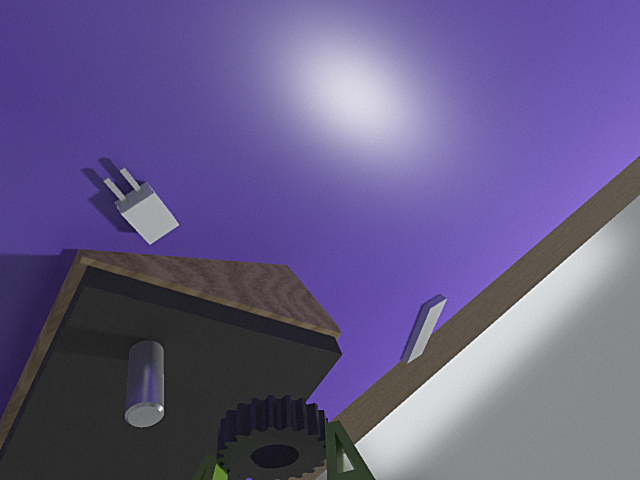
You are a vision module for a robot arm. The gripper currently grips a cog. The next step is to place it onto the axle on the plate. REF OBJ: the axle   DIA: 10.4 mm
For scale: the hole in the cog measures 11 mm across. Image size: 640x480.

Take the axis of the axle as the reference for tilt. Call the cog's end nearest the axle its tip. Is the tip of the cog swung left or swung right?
It's swung right.
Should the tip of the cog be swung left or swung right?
It should be swung left.
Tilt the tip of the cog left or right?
Left
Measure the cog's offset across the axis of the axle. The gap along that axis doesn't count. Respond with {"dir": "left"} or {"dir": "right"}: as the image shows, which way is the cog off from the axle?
{"dir": "right"}
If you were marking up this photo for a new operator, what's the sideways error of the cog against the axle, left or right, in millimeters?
Right, 32 mm
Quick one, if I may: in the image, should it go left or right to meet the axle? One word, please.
left
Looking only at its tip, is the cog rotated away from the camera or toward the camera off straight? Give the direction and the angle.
Toward the camera, 7°
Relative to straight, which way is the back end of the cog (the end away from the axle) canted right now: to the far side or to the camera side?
Far side
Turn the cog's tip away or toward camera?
away
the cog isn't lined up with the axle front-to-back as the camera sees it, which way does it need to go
back, away from the camera
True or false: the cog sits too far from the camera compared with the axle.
False
